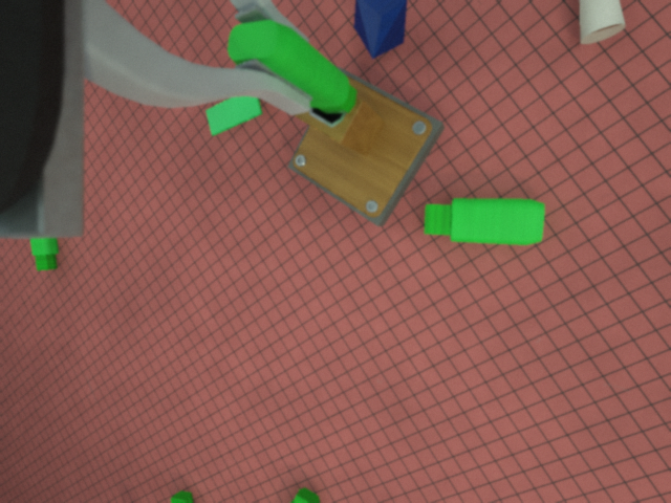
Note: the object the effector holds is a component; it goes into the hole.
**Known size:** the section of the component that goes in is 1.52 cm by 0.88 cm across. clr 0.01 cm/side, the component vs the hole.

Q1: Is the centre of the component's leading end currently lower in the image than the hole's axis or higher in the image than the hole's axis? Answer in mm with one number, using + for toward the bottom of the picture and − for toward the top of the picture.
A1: -1.4
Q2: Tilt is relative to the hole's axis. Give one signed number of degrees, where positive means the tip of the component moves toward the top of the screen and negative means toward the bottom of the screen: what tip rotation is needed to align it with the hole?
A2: 3.2
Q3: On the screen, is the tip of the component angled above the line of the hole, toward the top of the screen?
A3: No
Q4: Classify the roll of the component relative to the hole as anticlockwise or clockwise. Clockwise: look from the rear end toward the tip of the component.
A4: Anticlockwise
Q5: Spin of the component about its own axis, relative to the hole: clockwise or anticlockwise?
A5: Anticlockwise
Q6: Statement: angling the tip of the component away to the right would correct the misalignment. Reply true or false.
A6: false
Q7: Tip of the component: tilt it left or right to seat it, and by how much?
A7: Left by 6.5°
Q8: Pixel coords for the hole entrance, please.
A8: (326, 108)
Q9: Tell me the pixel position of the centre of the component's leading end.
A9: (339, 102)
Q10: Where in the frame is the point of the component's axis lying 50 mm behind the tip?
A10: (259, 46)
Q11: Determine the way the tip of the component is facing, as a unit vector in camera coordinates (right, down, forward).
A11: [0.47, -0.04, 0.88]
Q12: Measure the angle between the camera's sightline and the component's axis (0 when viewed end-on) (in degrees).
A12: 33.4°
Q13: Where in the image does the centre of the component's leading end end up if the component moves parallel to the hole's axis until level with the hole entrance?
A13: (340, 103)
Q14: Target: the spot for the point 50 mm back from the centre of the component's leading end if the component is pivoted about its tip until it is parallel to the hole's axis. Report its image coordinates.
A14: (276, 52)
